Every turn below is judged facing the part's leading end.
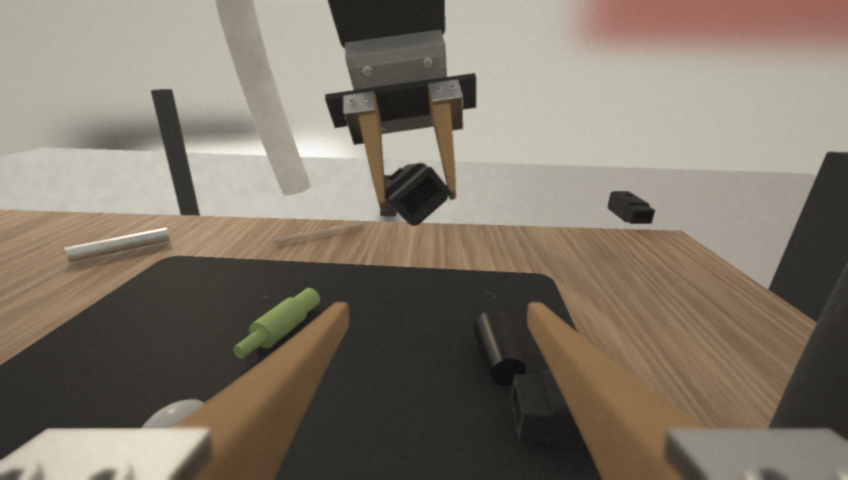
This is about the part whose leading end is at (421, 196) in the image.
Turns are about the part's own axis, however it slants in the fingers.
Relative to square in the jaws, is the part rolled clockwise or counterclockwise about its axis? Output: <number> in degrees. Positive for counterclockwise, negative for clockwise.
31.5
